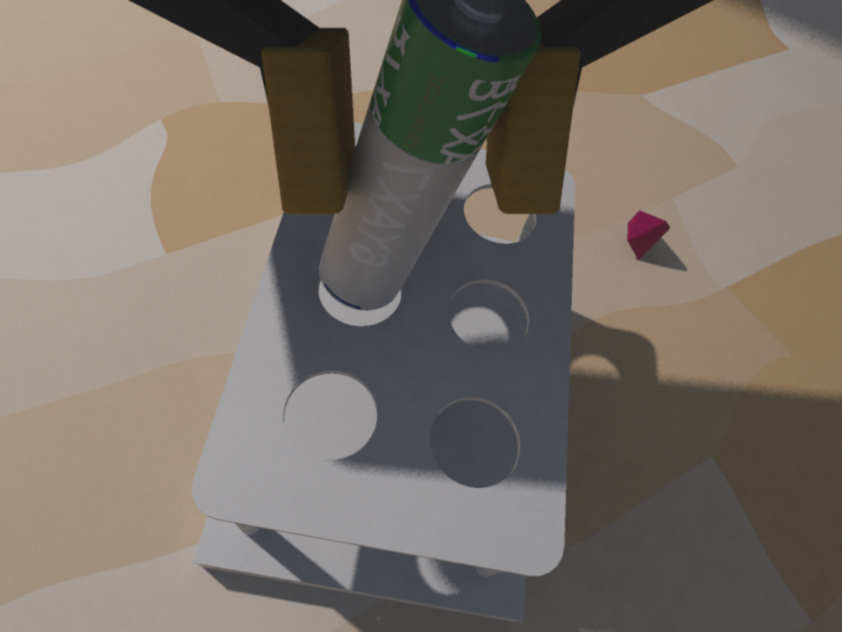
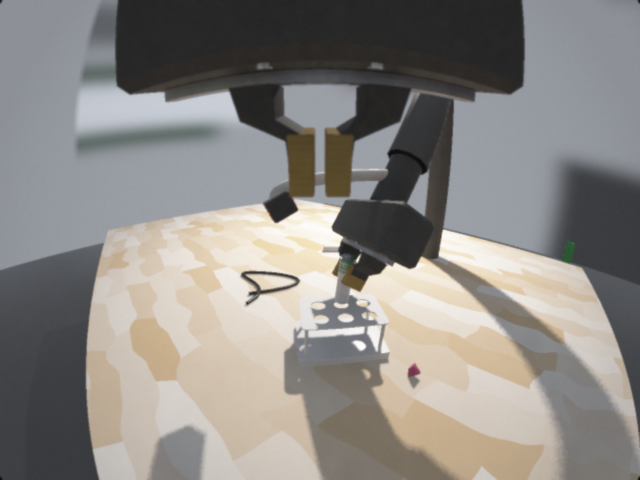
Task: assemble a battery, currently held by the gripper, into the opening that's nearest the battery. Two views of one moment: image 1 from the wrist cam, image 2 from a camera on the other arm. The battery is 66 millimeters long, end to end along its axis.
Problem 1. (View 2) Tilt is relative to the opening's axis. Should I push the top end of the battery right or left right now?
Left

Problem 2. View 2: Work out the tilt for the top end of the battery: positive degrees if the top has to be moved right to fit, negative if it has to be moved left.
-4°

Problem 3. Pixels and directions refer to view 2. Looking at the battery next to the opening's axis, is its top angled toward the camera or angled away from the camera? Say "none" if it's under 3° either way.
Toward

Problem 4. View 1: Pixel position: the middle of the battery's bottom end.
[360, 274]

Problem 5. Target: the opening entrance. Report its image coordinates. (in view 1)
[360, 289]

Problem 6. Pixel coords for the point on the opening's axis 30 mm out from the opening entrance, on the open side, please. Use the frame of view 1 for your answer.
[367, 205]

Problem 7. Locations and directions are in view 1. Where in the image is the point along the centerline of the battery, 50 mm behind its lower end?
[437, 98]

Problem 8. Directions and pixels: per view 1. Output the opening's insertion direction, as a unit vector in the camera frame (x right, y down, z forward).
[-0.13, 0.47, 0.88]

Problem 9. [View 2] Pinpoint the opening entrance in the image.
[341, 304]

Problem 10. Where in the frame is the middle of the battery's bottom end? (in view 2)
[341, 299]

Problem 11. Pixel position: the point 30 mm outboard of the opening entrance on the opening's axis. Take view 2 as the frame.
[342, 283]

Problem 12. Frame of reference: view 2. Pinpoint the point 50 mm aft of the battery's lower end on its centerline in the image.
[346, 268]

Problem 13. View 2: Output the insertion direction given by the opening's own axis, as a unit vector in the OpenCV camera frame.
[-0.02, 0.95, 0.30]

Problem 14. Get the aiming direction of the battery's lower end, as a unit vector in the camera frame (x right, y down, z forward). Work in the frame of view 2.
[-0.08, 0.88, 0.46]

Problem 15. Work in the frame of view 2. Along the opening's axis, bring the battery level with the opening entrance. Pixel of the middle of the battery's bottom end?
[341, 304]

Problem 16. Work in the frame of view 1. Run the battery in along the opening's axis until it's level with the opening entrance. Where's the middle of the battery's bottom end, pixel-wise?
[359, 289]

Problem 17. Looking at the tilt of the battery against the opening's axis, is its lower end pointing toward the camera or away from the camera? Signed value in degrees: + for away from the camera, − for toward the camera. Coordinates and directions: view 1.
-1
